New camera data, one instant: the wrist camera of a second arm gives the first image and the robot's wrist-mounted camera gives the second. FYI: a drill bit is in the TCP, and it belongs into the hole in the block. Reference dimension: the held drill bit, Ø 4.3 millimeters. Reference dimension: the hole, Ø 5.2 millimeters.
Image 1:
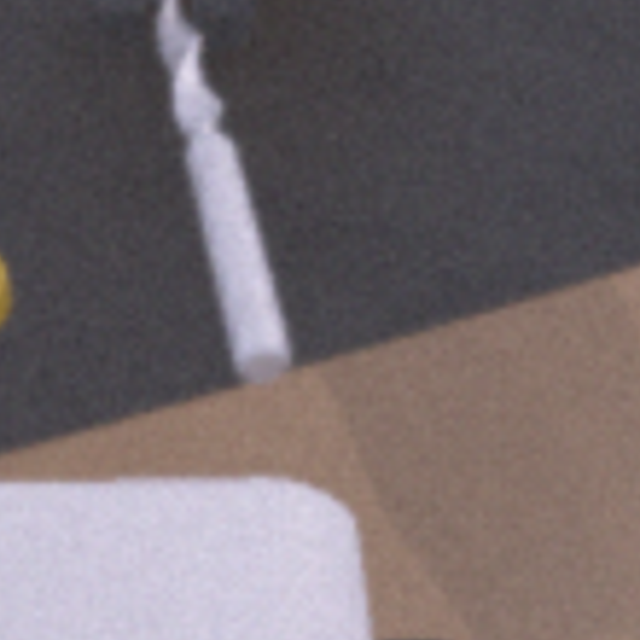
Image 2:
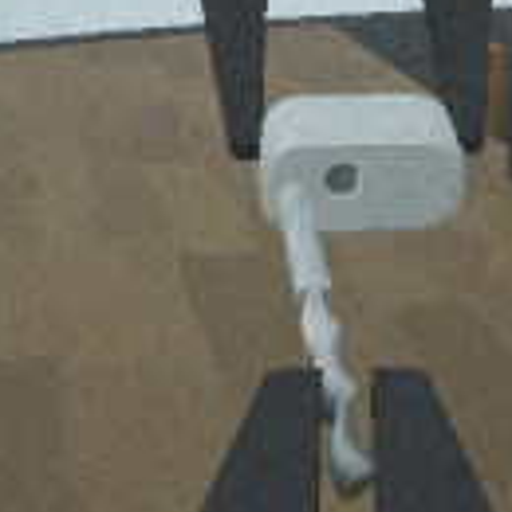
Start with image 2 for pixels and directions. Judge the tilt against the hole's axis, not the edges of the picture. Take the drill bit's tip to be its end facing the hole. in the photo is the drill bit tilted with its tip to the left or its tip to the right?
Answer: left
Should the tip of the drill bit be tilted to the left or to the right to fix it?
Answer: The tip should be tilted to the right.
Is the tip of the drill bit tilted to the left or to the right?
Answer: The tip is tilted to the left.
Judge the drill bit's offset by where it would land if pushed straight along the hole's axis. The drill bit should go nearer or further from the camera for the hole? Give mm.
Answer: Further, 4.2 mm.
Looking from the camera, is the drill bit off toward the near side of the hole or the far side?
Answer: Near side
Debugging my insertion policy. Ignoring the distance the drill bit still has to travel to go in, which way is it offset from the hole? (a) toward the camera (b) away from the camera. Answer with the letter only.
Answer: a
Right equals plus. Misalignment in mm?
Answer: -7.6 mm
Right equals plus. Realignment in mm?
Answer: 7.6 mm
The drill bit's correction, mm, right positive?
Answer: 7.6 mm
